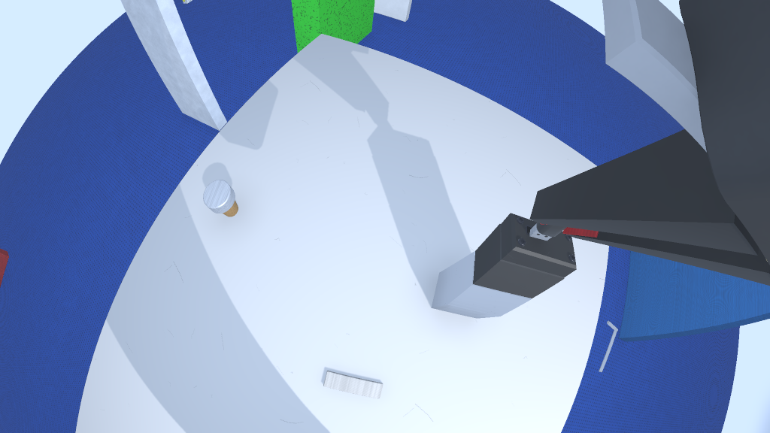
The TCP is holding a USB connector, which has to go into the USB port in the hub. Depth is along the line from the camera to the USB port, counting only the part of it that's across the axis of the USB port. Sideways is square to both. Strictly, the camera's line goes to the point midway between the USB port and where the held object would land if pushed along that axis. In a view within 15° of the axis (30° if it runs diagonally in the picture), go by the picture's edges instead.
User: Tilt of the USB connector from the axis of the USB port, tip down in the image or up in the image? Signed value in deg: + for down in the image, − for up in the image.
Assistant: -1

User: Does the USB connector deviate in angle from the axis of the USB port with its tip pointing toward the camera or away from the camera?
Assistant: away

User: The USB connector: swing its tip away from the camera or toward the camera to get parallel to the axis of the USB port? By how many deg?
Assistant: toward, 18 deg

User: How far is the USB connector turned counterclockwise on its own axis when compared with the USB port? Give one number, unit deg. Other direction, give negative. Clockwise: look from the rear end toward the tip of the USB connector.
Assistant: -3

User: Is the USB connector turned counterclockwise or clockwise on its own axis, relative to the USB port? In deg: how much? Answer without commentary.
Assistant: clockwise, 3 deg

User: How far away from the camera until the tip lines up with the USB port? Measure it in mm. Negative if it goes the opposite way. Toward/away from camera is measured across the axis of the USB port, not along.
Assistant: 1

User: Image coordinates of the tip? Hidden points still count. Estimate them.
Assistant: [538, 235]

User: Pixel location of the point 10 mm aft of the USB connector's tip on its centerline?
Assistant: [545, 229]

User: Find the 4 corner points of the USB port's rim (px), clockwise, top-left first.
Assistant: [526, 226], [543, 231], [544, 238], [527, 233]

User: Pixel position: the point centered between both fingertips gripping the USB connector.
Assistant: [555, 215]

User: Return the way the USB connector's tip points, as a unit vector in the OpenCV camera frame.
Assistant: [0.08, 0.40, 0.91]

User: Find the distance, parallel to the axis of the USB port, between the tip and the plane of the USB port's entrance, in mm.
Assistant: 2 mm

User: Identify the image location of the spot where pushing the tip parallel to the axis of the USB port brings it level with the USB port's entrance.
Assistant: [537, 236]
